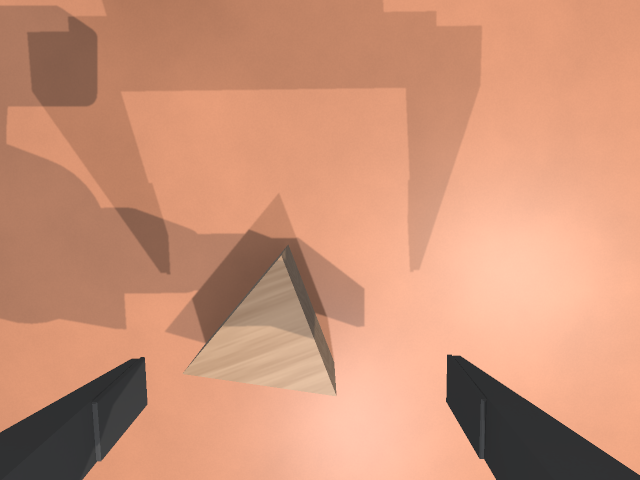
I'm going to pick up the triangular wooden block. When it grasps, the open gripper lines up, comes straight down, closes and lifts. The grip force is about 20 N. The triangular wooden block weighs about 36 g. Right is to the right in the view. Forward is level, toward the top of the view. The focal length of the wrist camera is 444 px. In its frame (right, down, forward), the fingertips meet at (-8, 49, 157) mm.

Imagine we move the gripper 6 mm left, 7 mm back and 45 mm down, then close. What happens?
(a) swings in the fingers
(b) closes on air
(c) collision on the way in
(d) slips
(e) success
e

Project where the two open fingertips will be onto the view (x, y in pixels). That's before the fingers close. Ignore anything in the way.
(173, 352) and (405, 350)

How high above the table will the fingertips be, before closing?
12 mm

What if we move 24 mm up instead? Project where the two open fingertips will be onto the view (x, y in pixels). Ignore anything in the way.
(114, 415) and (468, 412)
